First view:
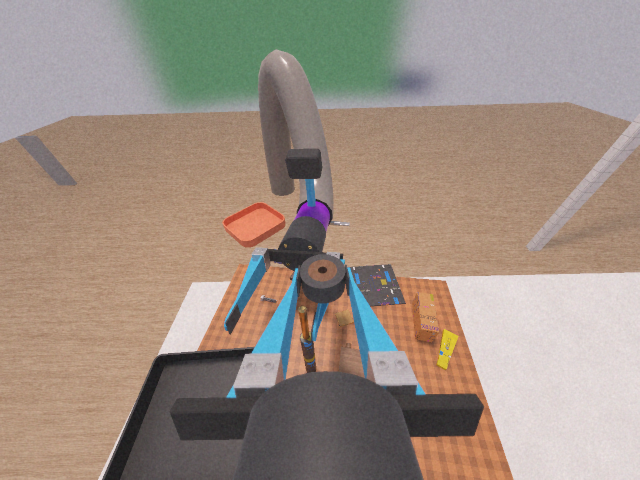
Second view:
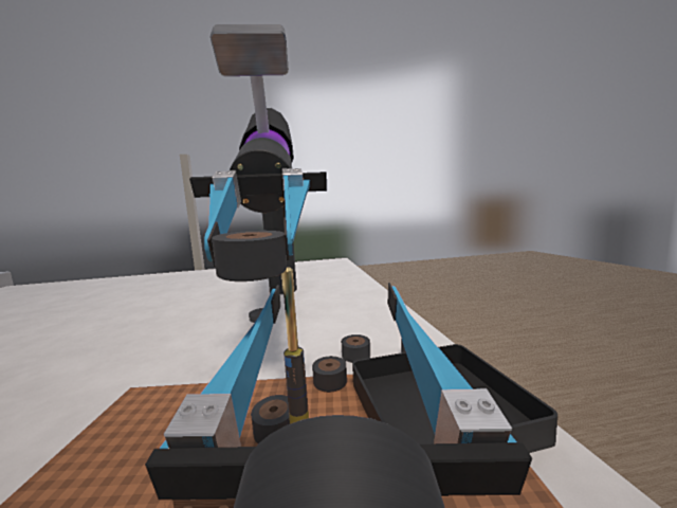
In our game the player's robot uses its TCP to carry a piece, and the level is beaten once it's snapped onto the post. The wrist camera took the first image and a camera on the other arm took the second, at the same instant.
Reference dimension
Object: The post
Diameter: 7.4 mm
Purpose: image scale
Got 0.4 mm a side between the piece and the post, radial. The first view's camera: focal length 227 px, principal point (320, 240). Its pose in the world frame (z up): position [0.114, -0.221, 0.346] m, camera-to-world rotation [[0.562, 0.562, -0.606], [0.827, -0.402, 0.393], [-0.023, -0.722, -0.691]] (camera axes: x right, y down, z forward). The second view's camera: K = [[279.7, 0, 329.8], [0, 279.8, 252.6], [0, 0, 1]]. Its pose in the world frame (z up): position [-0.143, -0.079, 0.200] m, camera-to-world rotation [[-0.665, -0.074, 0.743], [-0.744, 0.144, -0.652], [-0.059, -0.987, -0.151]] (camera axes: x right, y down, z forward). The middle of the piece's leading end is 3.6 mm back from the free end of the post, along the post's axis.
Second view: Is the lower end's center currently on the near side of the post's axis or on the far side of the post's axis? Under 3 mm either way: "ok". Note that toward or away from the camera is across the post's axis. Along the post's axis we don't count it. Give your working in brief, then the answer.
The second view: lower end at (252, 271), post at (286, 267)
The first view: lower end at (323, 285), post at (302, 308)
Let g be the gap along the axis, d the offset away from the second view's camera, and s the offset to the right in the second view
s ≈ -21.2 mm
In the second view it looks -0.4 mm out along the axis: 0.98 g + 0.19 d + 0.01 s = -0.4
In the first view it looks 16.5 mm out along the axis: 0.5 g - 0.86 d + 0.08 s = 16.5
Solving: g = 3.5 mm, d = -19.1 mm
Answer: Near side
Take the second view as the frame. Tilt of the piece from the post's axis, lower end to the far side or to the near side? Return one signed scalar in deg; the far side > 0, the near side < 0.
+4
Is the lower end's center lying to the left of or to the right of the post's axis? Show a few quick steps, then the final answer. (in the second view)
Lower end at (252, 271), post at (286, 267)
Gap along the axis ≈ 3.6 mm
Pushed straight on, it lands at (253, 277)
Its miss has a component of 34.1 px left
Scale that way ≈ 1.61 px/mm
Offset = 34.1 / 1.61 = 21.2 mm
Answer: Left
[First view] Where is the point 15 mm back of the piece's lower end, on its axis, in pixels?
(322, 275)
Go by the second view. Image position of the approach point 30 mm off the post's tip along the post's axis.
(283, 223)
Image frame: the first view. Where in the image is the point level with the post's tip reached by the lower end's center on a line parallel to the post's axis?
(323, 287)
